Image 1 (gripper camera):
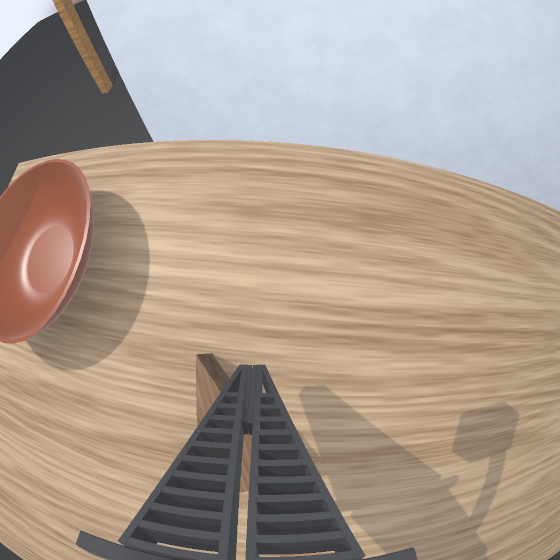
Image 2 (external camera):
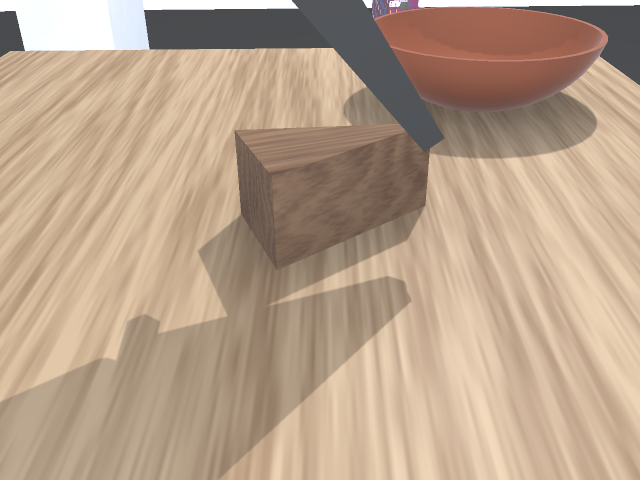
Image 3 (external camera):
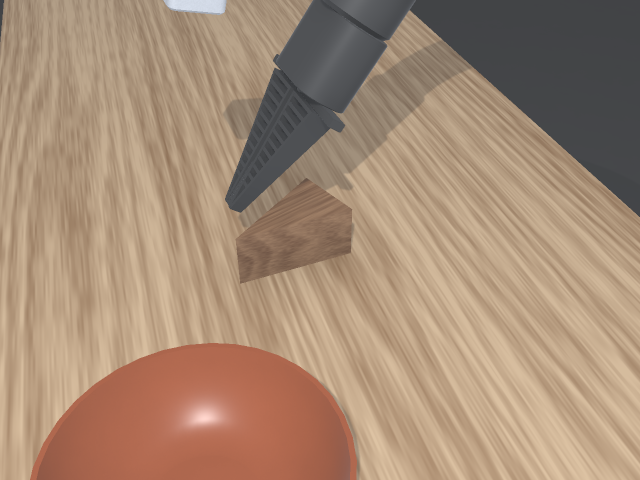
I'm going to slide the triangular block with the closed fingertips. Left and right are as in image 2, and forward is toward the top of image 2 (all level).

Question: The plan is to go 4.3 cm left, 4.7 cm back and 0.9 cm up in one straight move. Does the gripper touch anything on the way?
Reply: No
